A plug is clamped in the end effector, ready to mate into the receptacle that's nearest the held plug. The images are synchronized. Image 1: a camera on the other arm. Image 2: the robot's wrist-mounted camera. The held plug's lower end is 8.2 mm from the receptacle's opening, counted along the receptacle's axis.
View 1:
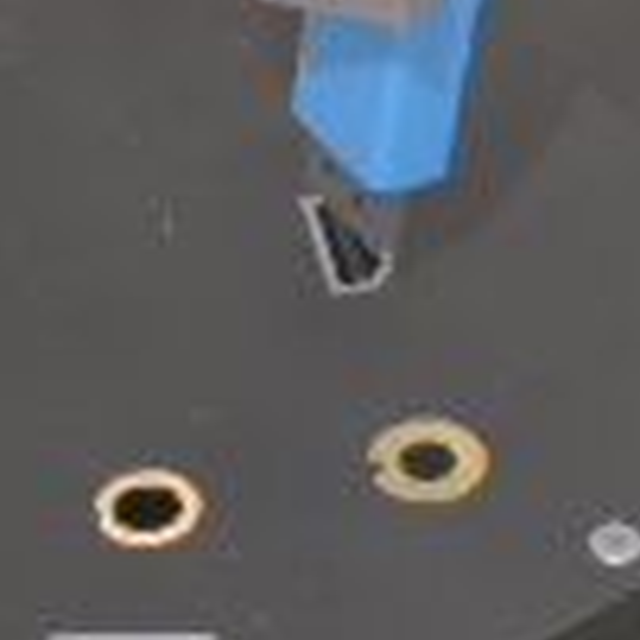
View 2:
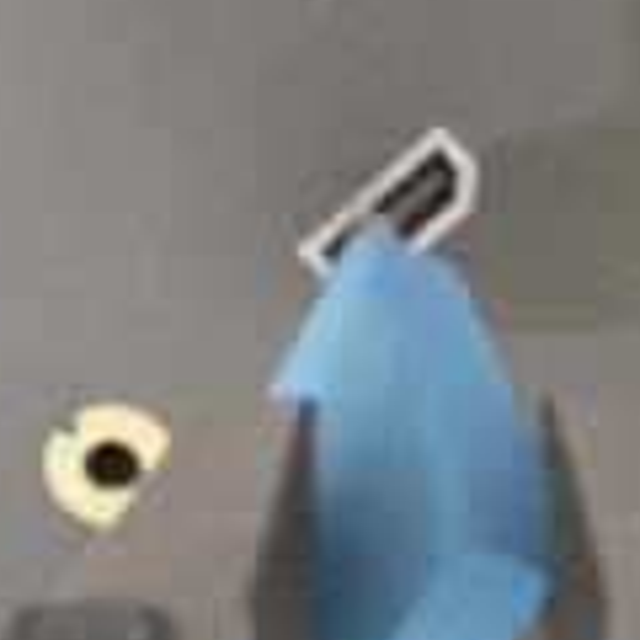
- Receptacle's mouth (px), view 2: (396, 218)
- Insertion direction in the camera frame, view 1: [-0.03, 0.75, 0.66]
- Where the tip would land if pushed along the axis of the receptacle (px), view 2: (346, 256)
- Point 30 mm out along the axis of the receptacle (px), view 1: (344, 10)

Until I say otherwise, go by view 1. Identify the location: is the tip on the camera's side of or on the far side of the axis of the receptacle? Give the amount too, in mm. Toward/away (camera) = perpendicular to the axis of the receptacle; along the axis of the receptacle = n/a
Camera's side, 5.7 mm

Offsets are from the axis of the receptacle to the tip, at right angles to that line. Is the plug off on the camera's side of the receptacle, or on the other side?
the camera's side
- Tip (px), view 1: (356, 213)

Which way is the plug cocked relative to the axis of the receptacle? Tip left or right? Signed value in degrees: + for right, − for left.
-8

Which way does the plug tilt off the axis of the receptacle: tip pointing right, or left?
Left
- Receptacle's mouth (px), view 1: (349, 240)
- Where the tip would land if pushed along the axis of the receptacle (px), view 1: (357, 274)
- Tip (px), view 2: (348, 287)
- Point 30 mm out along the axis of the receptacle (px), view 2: (417, 341)

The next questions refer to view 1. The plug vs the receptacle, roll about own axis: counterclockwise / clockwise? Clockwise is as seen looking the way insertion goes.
Counterclockwise
